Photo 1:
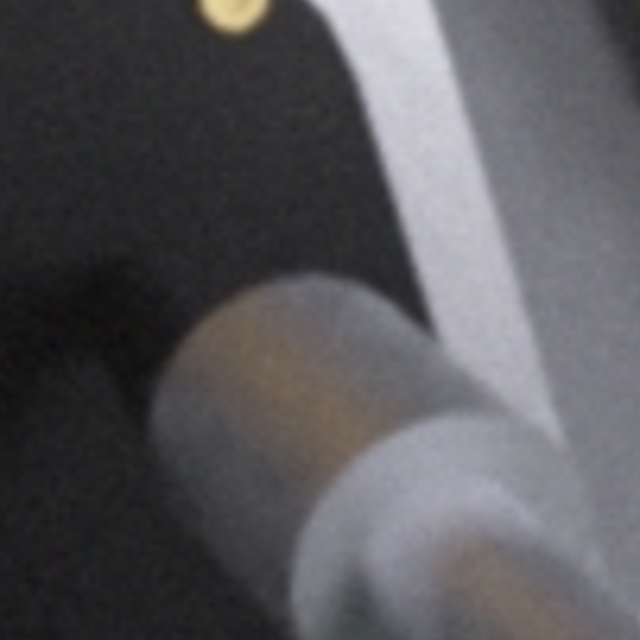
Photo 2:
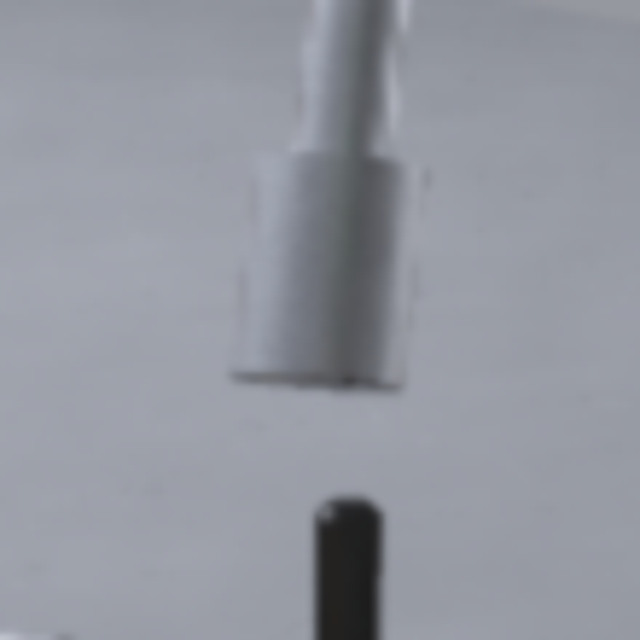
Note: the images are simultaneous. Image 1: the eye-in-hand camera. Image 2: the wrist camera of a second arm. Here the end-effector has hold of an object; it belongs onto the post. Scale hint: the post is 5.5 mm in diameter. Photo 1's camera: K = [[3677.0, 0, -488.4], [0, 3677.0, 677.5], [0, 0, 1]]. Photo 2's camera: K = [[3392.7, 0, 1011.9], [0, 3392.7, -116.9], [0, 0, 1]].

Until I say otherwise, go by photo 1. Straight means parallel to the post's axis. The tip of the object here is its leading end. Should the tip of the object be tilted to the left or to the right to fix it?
The tip should be tilted to the right.
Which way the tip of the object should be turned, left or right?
It should be turned to the right.
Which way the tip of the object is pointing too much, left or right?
It points too much to the left.
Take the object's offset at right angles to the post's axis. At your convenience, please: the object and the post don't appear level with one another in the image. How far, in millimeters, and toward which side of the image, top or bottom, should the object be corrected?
Toward the bottom, 2 mm
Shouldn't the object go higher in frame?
No
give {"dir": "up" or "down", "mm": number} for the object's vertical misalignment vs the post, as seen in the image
{"dir": "up", "mm": 2}
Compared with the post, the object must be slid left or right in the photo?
Left
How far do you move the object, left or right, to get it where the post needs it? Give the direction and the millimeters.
4 mm left
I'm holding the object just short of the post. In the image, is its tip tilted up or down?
Up
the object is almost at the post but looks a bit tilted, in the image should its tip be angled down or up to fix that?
its tip should be angled down.
